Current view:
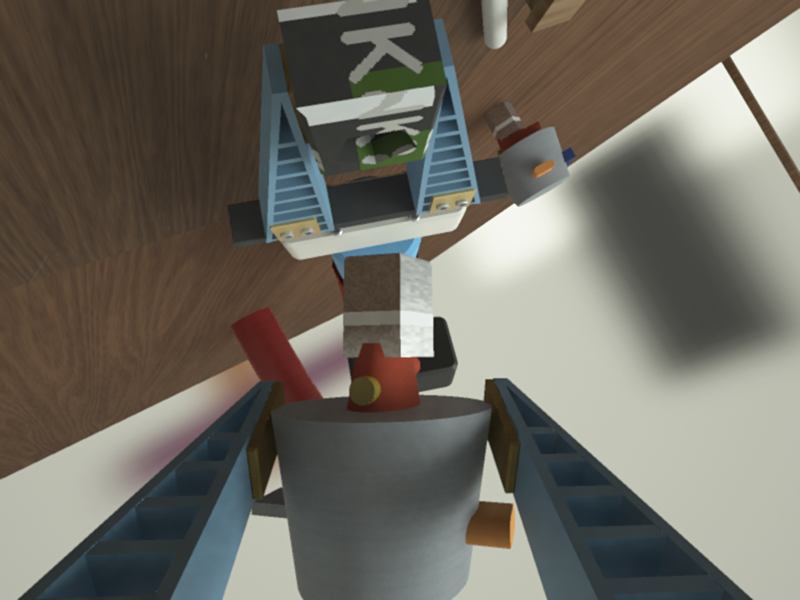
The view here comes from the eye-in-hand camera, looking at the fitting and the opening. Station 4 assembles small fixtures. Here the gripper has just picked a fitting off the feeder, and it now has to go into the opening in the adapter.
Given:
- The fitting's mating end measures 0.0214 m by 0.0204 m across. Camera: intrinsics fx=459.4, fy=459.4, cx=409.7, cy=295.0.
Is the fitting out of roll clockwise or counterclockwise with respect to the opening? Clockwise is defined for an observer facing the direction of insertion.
counterclockwise
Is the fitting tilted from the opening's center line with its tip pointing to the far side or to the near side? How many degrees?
far side, 5°
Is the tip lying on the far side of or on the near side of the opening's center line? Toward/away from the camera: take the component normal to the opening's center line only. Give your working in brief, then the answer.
Tip at (385, 261), opening at (376, 148)
Gap along the axis ≈ 29.4 mm
Pushed straight in, it lands at (361, 143)
Its miss has a component of 8.3 px to the near side
Scale that way ≈ 1.51 px/mm
Offset = 8.3 / 1.51 = 5.5 mm
So: near side
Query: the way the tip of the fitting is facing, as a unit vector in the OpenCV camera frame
[-0.01, -0.99, 0.13]
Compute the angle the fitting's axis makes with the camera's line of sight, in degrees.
79°
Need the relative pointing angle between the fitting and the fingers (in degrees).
62°
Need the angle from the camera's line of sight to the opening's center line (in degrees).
70°
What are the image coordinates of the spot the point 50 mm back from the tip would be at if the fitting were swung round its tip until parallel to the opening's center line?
(427, 469)
